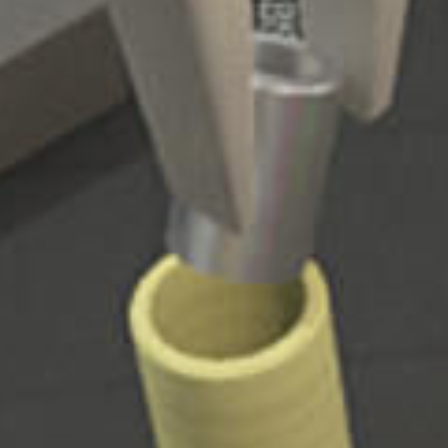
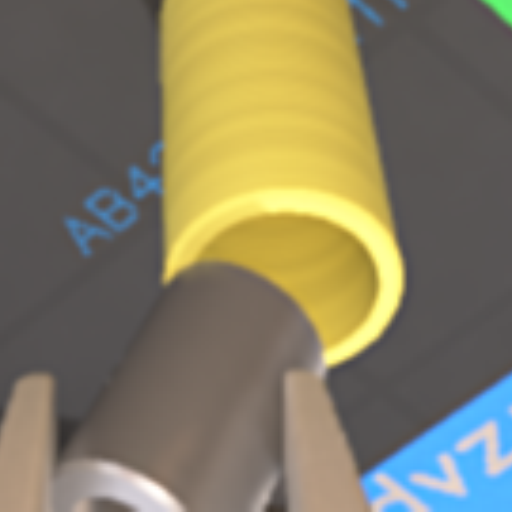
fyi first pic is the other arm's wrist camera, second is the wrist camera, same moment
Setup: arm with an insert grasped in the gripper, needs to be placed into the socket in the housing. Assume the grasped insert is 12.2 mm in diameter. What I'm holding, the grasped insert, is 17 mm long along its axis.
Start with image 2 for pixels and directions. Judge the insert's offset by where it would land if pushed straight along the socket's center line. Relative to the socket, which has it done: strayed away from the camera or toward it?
away

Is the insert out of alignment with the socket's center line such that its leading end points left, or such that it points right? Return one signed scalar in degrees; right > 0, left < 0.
27
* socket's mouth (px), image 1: (227, 302)
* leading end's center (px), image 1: (237, 251)
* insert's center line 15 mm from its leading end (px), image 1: (268, 86)
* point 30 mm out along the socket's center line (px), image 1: (177, 32)
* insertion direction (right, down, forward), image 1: [0.11, 0.60, 0.79]
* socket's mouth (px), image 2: (283, 287)
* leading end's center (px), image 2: (242, 333)
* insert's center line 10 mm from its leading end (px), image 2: (180, 448)
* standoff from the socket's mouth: 3 mm
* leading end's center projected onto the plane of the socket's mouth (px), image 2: (240, 301)
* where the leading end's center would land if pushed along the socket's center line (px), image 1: (241, 275)
